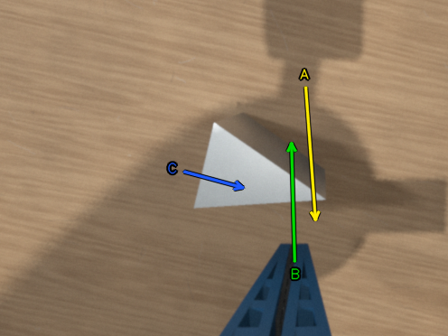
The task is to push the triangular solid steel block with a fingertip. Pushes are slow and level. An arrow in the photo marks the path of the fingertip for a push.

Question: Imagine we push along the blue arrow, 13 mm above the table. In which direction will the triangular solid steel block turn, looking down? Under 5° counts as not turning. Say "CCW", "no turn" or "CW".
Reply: CCW
